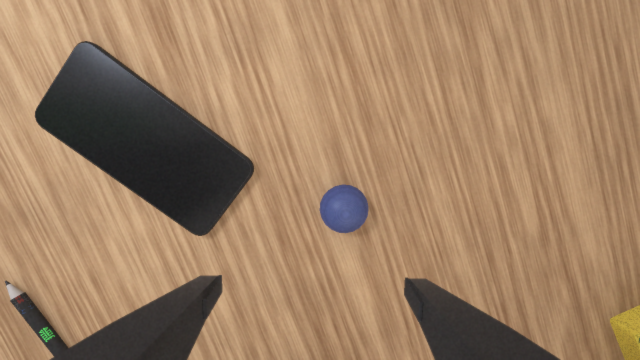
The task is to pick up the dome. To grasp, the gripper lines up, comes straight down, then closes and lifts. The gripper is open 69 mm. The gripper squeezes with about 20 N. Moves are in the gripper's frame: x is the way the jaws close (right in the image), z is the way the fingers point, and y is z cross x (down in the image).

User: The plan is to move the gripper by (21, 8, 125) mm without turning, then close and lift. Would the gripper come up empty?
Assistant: Yes

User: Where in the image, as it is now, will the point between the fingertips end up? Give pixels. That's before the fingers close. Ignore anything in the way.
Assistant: (341, 217)

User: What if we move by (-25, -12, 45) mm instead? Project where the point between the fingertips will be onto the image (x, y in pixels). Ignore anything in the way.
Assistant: (265, 219)

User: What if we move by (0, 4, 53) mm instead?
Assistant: (313, 244)

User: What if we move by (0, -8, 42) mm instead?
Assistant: (314, 229)

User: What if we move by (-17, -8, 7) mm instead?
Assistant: (270, 258)
